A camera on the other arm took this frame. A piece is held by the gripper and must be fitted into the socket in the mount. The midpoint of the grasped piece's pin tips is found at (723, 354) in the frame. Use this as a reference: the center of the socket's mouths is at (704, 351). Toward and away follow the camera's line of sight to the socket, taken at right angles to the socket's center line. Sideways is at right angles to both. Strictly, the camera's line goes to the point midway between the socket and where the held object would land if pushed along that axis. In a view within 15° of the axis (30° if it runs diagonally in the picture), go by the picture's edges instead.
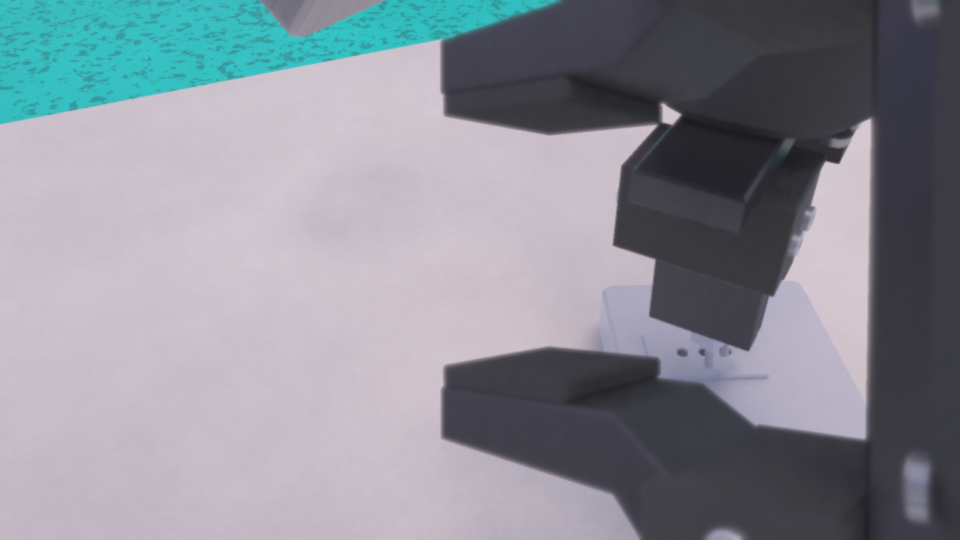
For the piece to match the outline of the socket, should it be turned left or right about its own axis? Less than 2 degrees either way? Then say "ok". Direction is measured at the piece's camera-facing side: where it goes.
left

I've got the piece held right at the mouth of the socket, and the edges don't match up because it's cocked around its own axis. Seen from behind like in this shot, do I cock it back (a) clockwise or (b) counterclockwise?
a

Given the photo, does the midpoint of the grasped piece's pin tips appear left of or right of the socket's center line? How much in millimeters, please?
4 mm right

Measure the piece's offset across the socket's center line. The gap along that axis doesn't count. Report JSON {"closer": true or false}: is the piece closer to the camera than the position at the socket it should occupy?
{"closer": true}

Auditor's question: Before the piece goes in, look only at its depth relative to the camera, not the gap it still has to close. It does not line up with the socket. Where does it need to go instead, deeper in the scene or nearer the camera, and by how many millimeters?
Deeper in the scene, 3 mm

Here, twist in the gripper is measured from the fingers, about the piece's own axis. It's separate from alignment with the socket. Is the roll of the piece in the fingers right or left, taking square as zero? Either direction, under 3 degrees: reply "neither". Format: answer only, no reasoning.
left
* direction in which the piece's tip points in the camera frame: [0.12, 0.78, 0.61]
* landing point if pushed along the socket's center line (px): (721, 364)
